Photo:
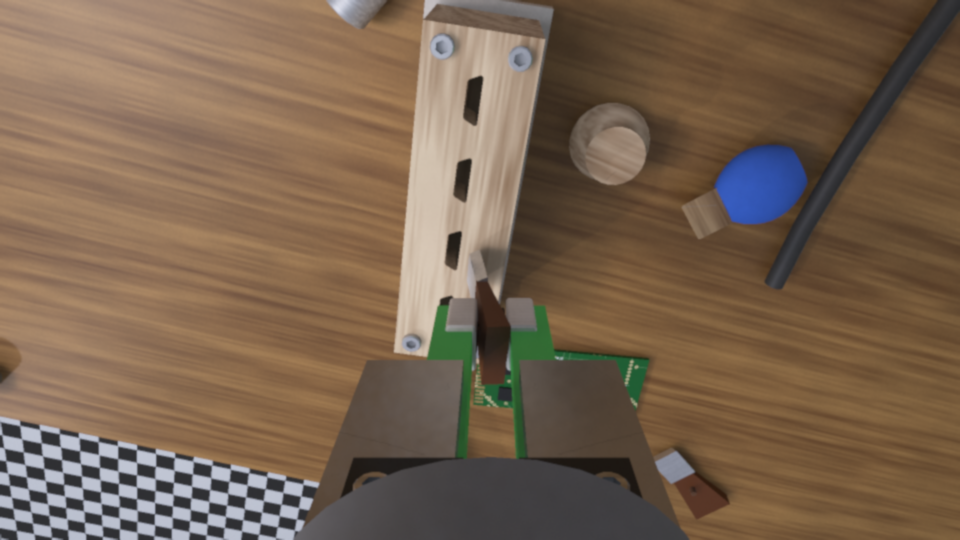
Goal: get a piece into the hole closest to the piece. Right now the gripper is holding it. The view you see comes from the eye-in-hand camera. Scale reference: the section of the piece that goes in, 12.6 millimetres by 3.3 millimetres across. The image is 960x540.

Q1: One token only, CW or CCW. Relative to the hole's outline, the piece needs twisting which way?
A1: CW

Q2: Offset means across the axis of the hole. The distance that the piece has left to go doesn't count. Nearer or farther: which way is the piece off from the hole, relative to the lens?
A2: Farther

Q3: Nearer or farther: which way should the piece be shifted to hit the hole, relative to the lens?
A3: Nearer

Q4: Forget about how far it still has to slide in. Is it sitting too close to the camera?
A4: No

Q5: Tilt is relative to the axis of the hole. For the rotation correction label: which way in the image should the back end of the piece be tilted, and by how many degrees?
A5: Left, 10°

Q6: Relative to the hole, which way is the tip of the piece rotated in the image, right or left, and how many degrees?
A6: Left, 10 degrees

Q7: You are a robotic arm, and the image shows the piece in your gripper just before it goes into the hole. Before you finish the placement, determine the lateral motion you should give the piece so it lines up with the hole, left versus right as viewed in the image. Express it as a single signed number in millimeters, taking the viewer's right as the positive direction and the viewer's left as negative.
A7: -6.7 mm
